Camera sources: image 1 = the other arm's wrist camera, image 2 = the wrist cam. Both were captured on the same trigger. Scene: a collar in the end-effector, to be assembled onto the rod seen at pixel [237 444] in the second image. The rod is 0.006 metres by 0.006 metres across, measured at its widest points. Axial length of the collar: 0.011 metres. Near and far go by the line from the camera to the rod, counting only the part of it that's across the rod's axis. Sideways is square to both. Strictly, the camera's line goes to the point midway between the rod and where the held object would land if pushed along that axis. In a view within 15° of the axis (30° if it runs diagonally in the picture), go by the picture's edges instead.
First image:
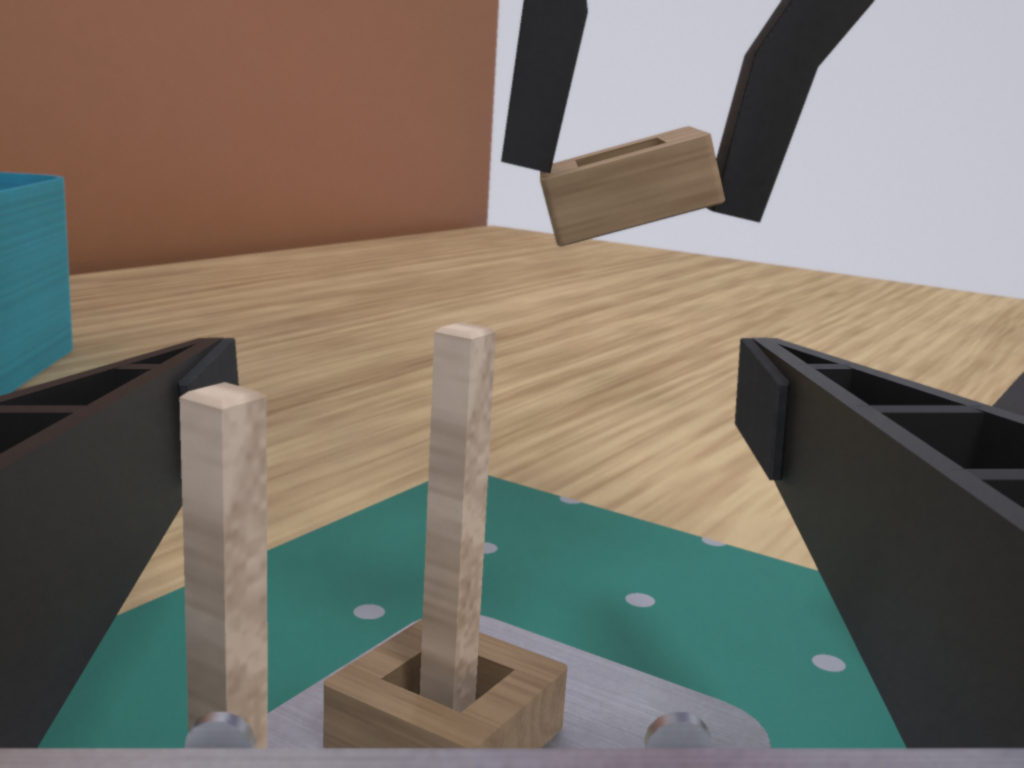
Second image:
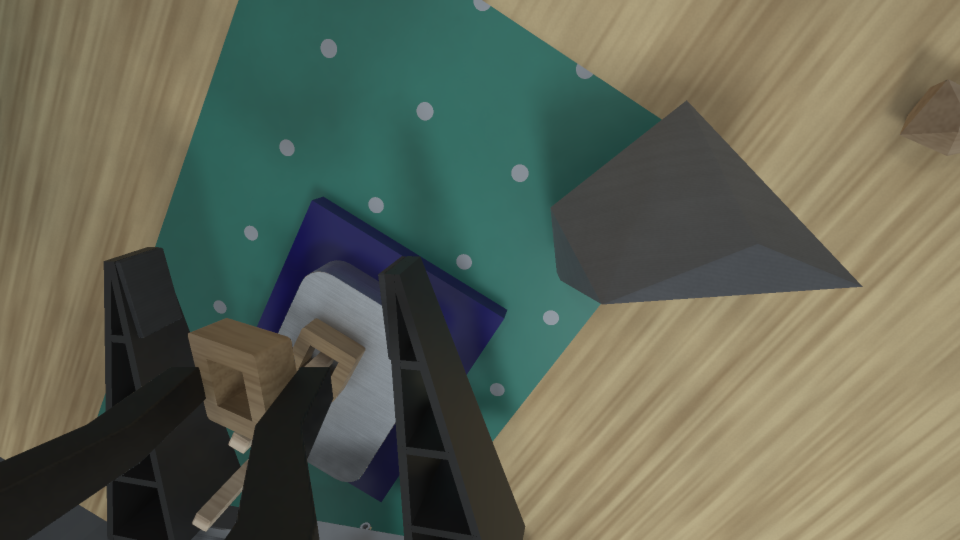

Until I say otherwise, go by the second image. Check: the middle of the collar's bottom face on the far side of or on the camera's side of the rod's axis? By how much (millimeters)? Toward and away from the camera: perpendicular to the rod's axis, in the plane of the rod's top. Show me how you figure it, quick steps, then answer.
The second image: leading end at (265, 370), rod at (237, 444)
The first image: leading end at (634, 214), rod at (465, 327)
Let g be the gap along the axis, d the offset away from the second image's camera, and s the offset downward in the second image
s ≈ -10.7 mm
In the second image it looks -17.1 mm out along the axis: 0.79 g + 0.62 d + 0.02 s = -17.1
In the first image it looks 20.1 mm out along the axis: 0.98 g - 0.13 d - 0.17 s = 20.1
Solving: g = 12.9 mm, d = -43.6 mm
Answer: Camera's side, 43.6 mm

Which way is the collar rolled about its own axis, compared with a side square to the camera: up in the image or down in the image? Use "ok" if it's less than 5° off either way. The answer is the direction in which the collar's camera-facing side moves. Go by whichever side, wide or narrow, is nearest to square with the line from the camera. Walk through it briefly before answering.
Across its leading end, its midline runs from (256, 326) to (272, 411)
Square to the camera, that would run from (241, 327) to (289, 412)
So it's rolled about 32° down in the image
Answer: Down

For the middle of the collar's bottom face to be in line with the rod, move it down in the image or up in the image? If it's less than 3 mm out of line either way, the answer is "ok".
Down

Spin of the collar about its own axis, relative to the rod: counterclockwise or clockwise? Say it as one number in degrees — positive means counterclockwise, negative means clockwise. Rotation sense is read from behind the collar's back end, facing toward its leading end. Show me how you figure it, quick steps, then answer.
Across its leading end, its midline runs from (256, 326) to (272, 411)
Matched to the rod, that would run from (275, 338) to (256, 399)
So it's rolled about 30° counterclockwise
Answer: 30

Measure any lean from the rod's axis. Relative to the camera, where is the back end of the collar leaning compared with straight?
Away from the camera

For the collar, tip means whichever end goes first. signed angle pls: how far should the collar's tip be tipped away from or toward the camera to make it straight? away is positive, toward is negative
+15°

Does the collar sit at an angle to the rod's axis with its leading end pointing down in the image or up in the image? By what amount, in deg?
Down, 12°
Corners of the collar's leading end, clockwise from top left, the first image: (555, 224), (701, 185), (726, 202), (557, 248)
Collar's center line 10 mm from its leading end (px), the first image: (619, 155)
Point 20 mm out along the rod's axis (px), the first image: (472, 177)
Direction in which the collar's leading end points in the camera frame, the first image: [0.27, 0.93, 0.27]
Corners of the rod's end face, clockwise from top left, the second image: (233, 435), (245, 443), (241, 452), (229, 445)
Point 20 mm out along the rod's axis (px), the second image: (191, 488)
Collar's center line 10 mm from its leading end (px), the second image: (231, 388)
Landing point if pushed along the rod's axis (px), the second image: (291, 349)
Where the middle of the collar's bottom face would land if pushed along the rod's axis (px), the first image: (627, 290)
